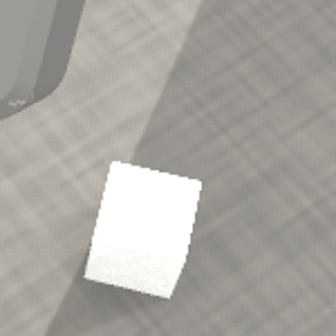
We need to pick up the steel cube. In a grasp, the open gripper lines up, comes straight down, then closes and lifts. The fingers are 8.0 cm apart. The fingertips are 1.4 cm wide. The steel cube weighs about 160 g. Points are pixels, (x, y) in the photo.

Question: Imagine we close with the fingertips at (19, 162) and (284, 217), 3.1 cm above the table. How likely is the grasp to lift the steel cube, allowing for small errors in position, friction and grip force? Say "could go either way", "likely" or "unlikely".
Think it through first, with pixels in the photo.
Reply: Way in: clear.
Between the pads: nothing. They close 0.3 cm short of it.
Answer: unlikely
